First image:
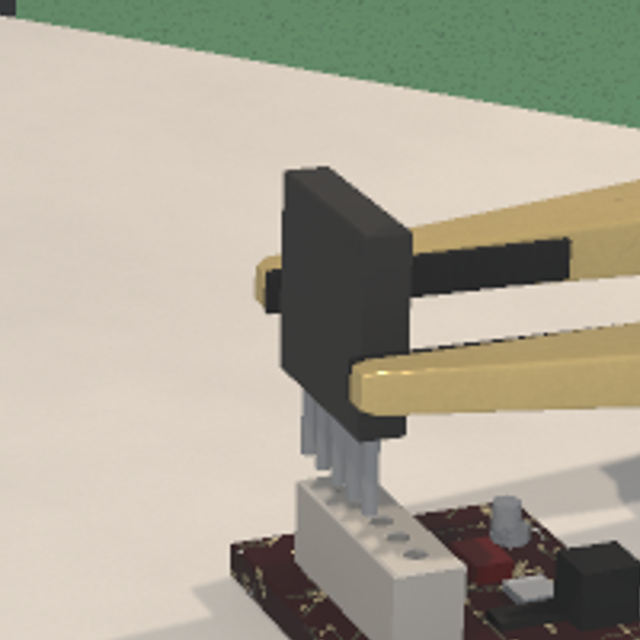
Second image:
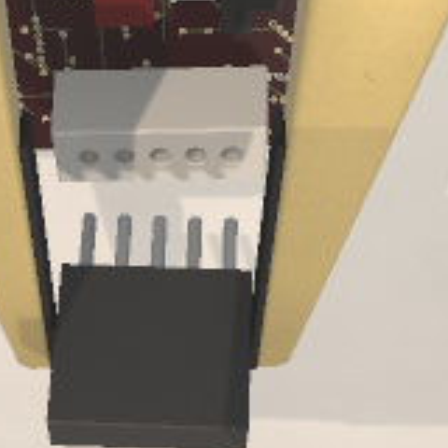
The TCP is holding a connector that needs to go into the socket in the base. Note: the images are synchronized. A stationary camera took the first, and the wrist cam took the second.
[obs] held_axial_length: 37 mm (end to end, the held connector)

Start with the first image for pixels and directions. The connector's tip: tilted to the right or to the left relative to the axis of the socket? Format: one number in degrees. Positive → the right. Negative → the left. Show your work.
Tip at (338, 482)
30 mm back along its center line: (345, 251)
If it were straight, that would be at (347, 254)
The difference has a component of 2.3 px to the left
At about 8.35 px/mm, that's 2.3 / 8.35 = 0.3 mm
Its back end leans asin(0.3 / 30) = 1° that way, so its tip points to the right
So: 1
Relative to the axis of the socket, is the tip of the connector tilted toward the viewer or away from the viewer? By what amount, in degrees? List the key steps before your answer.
If it were straight, the connector would be seen about 66° from end-on
It's seen about 67° from end-on
Its back end leans 67 - 66 = 1° away from the viewer, so its tip points toward the viewer
So: Toward, 1°
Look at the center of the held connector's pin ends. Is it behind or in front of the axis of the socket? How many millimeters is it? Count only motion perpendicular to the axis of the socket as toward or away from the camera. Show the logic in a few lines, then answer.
The first image: tip at (338, 482), socket at (379, 520)
The second image: tip at (160, 219), socket at (160, 157)
Let g be the gap along the axis, d the offset away from the first image's camera, and s the offset to the right in the first image
s ≈ -5.3 mm
In the first image it looks 4.4 mm out along the axis: 0.91 g + 0.42 d = 4.4
In the second image it looks 0.2 mm across the axis (right is positive): -0.93 d + 0.38 s = 0.2
Solving: g = 5.9 mm, d = -2.4 mm
So: In front, 2.4 mm
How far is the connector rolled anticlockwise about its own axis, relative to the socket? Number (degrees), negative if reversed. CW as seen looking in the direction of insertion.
-2
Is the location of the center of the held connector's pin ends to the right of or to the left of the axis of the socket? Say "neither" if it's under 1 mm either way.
Left
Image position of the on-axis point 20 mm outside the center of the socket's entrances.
(386, 372)
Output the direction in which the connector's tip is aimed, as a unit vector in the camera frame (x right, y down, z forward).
[-0.02, 0.91, 0.41]
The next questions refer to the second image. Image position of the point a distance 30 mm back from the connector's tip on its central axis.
(149, 396)
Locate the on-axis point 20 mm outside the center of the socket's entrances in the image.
(157, 271)
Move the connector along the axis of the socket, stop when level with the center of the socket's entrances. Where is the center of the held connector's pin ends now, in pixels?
(160, 187)
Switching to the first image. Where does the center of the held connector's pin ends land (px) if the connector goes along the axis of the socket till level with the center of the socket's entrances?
(336, 526)
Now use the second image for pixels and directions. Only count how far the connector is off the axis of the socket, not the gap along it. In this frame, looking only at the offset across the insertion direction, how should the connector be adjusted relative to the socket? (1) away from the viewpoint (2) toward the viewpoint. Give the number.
2
